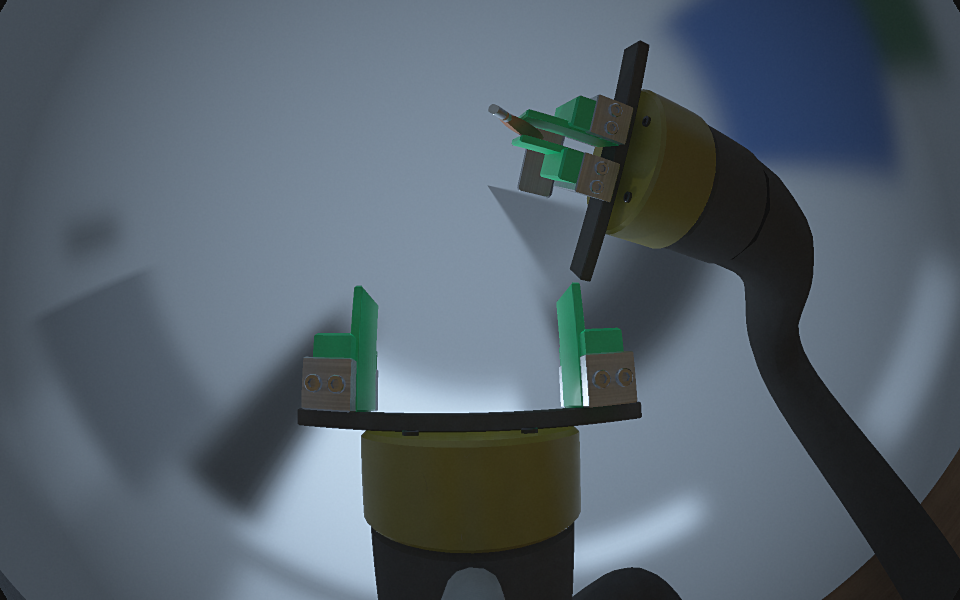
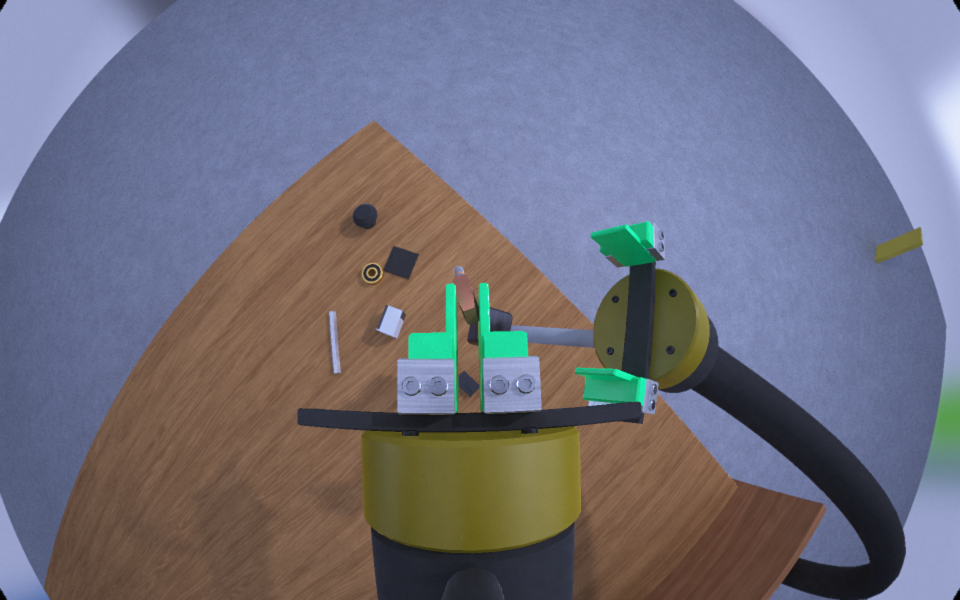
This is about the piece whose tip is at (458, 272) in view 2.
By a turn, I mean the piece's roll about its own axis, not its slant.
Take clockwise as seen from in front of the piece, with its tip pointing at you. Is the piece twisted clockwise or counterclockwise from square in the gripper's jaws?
Clockwise
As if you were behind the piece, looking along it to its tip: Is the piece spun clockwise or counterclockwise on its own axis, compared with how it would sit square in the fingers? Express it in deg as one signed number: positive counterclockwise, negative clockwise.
+16
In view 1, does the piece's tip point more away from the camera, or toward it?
Toward
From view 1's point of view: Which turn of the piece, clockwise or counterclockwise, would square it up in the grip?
Counterclockwise
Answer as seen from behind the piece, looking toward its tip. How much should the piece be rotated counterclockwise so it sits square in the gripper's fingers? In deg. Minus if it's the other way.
-16
